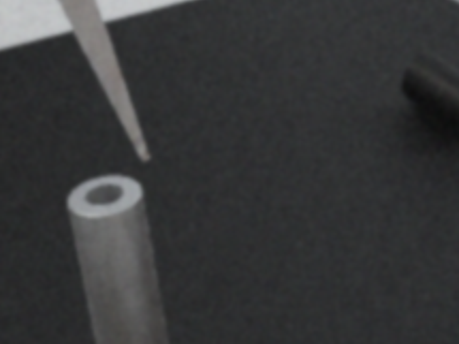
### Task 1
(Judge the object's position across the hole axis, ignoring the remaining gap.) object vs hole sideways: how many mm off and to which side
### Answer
9.9 mm, right

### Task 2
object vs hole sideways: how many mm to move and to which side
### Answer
9.9 mm, left

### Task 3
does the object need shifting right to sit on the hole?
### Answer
no

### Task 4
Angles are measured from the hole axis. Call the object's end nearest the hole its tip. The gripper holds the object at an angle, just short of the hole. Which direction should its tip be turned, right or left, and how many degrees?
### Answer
Left, 10 degrees

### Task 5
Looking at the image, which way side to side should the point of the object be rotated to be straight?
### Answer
Left

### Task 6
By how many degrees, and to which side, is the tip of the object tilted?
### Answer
10° to the right

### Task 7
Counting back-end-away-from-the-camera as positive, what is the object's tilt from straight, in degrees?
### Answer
-15 degrees

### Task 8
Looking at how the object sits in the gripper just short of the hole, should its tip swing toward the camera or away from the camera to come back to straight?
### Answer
Its tip should swing 15° toward the camera.

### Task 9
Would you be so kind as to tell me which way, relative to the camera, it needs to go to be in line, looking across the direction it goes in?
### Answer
Away from the camera

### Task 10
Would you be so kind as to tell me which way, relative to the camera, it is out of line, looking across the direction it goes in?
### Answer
Toward the camera

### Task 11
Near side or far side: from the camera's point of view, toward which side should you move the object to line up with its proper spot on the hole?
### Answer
Far side
